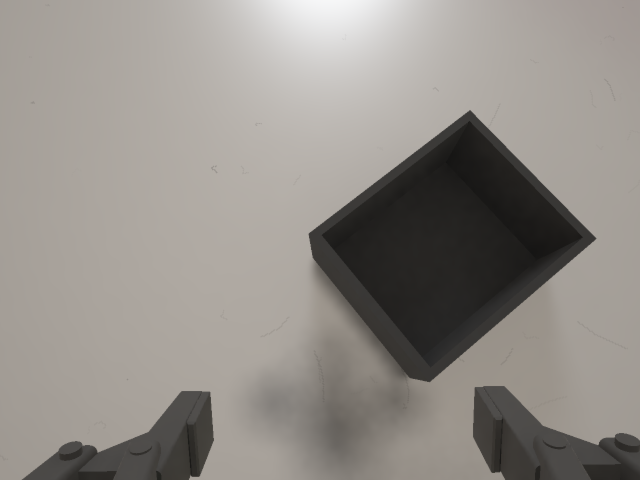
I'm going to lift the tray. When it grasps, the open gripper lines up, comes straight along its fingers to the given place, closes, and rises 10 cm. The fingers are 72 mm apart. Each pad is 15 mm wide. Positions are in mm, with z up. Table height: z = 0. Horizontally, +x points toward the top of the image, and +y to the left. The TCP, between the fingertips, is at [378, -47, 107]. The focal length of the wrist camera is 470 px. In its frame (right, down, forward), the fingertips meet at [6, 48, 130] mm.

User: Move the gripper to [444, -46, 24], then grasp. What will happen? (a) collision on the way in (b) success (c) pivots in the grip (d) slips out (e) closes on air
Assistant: b

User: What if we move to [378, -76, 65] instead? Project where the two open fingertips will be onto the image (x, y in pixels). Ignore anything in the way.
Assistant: [319, 402] and [519, 399]

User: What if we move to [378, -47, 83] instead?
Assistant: [231, 407] and [451, 403]

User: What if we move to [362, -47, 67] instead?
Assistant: [237, 451] and [443, 448]

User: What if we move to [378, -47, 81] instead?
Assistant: [231, 405] and [449, 402]
